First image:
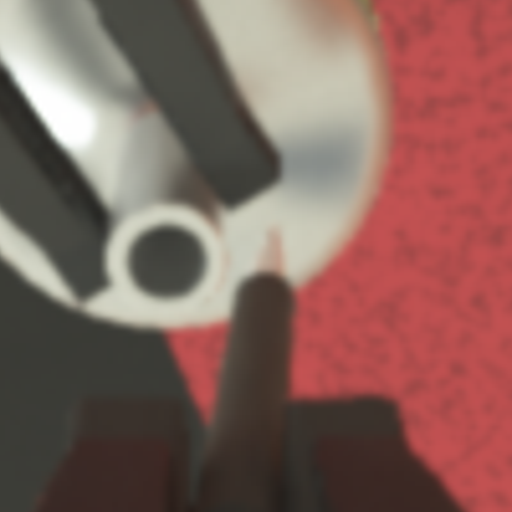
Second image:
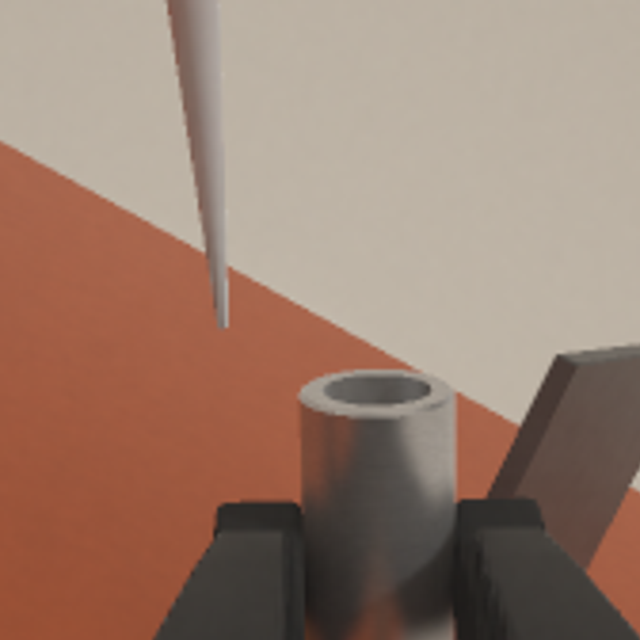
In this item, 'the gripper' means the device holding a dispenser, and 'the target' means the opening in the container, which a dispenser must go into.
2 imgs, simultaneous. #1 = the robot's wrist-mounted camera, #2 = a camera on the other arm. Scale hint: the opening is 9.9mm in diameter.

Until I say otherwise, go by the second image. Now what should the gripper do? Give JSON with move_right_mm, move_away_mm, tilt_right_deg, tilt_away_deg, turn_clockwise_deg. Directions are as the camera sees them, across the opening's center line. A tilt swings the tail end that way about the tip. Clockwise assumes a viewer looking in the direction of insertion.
{"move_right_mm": 13.9, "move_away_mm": -1.6, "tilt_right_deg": 2, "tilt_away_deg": 10, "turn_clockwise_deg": 0}
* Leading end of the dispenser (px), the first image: (274, 228)
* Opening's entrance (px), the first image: (167, 262)
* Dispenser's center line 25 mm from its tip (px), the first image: (268, 272)
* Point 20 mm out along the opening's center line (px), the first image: (166, 326)
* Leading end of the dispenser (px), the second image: (223, 326)
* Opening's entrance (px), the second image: (376, 389)
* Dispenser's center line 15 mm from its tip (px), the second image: (208, 167)
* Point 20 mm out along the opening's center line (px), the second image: (375, 169)
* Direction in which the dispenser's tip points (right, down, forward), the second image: [0.06, 0.87, 0.48]
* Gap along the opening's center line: 5.9 mm
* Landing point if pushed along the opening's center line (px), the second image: (225, 388)
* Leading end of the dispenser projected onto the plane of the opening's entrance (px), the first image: (272, 210)
